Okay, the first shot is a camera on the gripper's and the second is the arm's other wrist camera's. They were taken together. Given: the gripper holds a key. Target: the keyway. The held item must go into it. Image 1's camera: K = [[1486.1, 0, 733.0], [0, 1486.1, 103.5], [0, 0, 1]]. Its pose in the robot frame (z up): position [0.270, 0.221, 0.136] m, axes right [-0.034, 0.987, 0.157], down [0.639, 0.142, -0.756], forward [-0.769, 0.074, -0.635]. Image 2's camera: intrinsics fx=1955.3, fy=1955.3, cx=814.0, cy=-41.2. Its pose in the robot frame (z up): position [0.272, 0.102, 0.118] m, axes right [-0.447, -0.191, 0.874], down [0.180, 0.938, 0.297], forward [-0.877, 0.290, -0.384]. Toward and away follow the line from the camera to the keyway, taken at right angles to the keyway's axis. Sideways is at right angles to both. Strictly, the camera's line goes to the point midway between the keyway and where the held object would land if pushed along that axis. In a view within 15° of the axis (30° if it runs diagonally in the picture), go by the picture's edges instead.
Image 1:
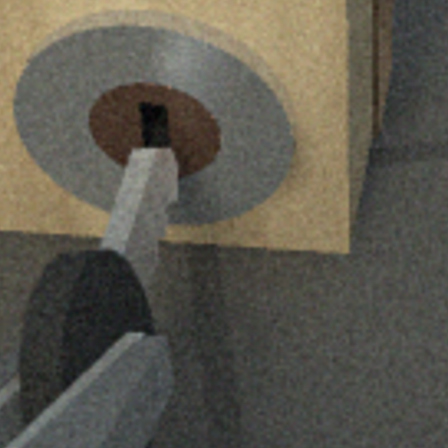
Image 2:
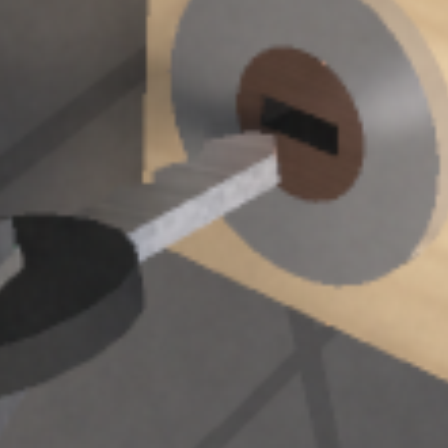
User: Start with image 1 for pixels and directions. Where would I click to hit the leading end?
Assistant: (162, 157)
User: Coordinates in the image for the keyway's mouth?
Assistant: (155, 131)
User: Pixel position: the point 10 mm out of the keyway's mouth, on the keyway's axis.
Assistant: (132, 195)
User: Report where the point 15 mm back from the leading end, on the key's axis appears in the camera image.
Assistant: (131, 257)
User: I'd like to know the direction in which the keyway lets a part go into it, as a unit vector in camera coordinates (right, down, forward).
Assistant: [-0.06, -0.65, 0.76]
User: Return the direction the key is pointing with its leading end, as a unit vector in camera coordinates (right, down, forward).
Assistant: [-0.08, -0.64, 0.76]
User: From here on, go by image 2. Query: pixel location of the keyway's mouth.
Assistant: (299, 125)
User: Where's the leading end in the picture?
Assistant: (265, 148)
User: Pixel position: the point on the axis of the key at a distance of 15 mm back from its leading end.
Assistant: (130, 220)
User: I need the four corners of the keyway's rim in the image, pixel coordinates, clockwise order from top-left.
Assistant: (262, 93), (339, 125), (337, 157), (261, 124)
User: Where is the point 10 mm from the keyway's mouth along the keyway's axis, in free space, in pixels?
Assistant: (214, 167)
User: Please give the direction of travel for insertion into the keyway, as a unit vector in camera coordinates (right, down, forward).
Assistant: [0.46, -0.26, 0.85]
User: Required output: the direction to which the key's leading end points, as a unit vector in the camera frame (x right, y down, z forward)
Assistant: [0.45, -0.29, 0.84]
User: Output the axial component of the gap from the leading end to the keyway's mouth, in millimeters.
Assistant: 3.1
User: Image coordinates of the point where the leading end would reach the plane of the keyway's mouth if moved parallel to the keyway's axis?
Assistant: (290, 135)
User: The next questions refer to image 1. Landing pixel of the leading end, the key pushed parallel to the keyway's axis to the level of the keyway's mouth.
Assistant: (169, 138)
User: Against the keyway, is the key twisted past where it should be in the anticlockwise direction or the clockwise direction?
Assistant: anticlockwise
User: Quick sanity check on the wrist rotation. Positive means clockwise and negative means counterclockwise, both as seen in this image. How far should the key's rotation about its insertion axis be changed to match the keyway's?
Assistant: 12°
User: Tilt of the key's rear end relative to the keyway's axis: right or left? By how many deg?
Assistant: 1° right
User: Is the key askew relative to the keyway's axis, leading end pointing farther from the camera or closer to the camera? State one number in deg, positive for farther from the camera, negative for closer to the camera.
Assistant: 1
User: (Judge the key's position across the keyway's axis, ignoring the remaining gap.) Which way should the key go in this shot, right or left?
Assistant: It should go left.
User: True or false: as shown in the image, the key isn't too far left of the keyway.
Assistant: True
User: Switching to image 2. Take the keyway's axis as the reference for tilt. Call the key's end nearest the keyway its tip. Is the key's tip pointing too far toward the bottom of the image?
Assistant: No
